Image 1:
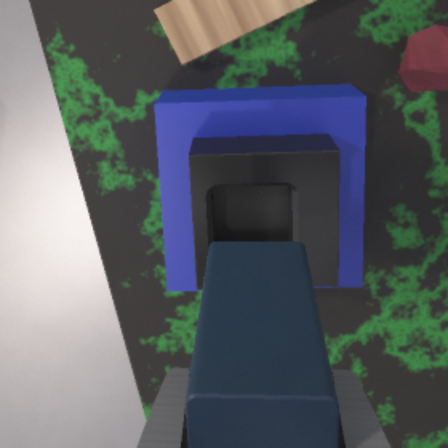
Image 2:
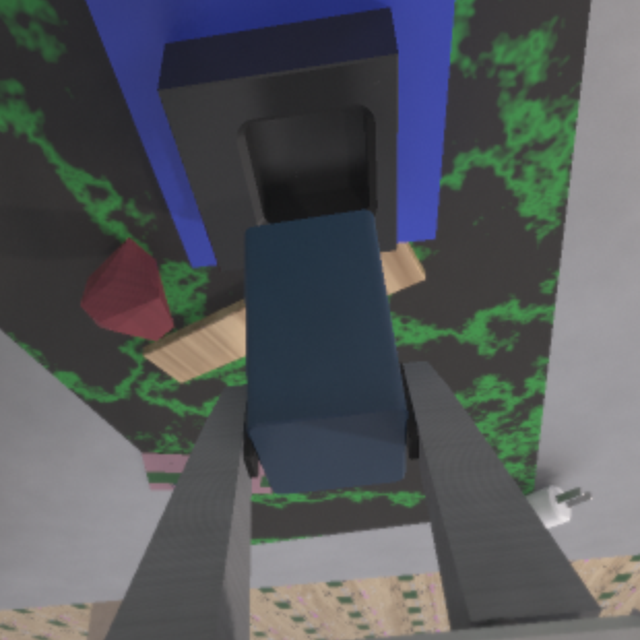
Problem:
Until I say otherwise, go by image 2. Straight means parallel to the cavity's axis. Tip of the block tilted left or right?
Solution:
Left
